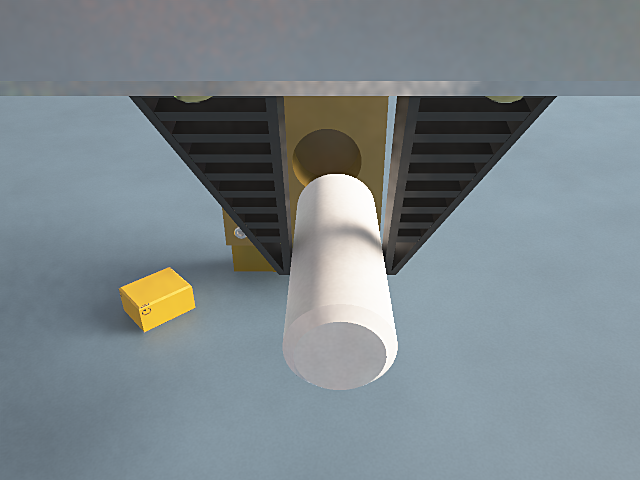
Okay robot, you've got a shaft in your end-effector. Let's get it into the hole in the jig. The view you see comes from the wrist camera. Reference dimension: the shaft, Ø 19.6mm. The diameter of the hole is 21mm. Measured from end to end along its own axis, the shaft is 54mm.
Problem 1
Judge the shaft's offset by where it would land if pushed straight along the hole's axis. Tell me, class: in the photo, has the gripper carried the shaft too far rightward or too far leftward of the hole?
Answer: It has carried it too far rightward.
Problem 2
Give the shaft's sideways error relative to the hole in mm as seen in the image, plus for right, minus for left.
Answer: +2 mm
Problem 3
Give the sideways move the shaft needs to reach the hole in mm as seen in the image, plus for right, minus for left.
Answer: -2 mm
